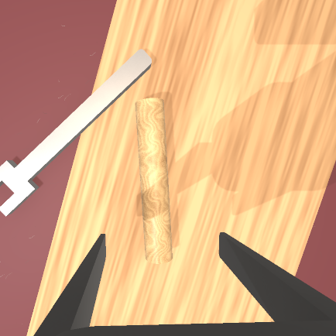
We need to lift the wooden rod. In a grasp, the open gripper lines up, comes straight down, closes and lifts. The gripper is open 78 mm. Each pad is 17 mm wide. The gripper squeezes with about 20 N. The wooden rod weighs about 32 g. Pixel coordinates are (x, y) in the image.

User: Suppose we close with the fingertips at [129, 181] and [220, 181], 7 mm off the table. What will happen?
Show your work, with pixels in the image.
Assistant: Way in: clear.
The fingers overlap it by 16 mm from their tips.
Width at the pads: 22 mm
Once gripped, the pads press on it head-on.
Weight: about 32 g
Center of mass: [154, 181], 1 mm horizontally from the middle of where it's gripped
The pads can hold that.
Answer: It's held firmly, and lifts cleanly.
